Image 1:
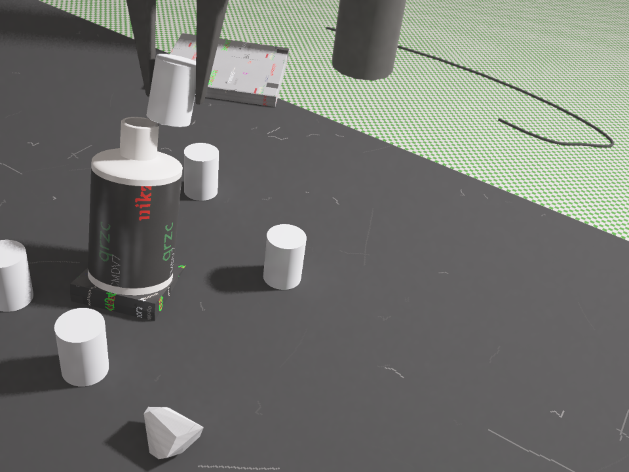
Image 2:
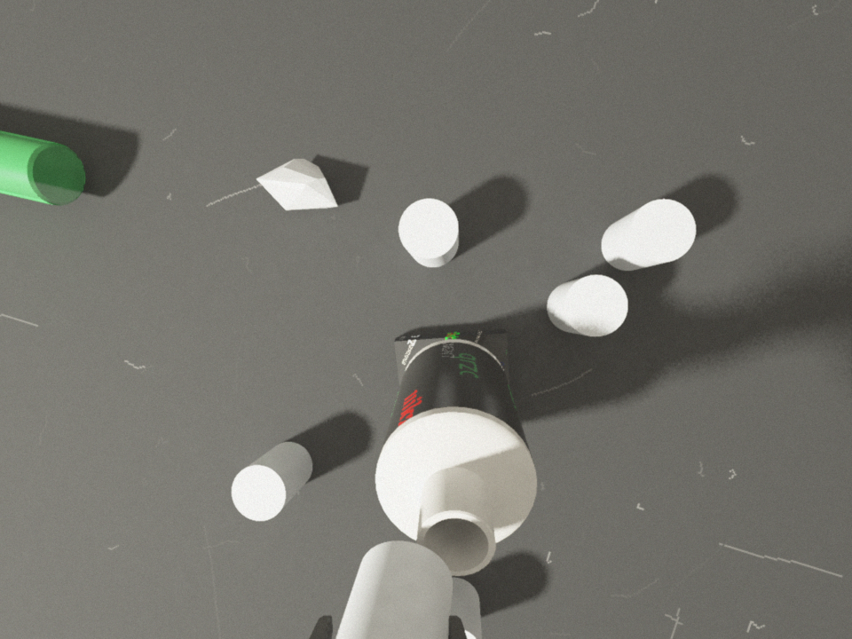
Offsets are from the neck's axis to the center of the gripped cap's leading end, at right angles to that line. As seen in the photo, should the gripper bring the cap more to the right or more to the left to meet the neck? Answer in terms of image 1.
It should bring it more to the left.

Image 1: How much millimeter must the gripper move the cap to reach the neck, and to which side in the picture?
13.1 mm to the left

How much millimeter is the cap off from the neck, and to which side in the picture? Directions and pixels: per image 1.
13.1 mm to the right

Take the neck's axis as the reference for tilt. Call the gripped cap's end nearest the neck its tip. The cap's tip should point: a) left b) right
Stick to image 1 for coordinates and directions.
b

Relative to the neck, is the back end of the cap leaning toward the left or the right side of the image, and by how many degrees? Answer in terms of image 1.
Toward the right side, 5 degrees

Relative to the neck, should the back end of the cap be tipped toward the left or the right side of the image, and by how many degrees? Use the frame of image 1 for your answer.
Toward the left side, 5 degrees

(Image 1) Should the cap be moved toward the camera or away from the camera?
toward the camera

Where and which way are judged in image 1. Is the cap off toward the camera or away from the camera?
away from the camera
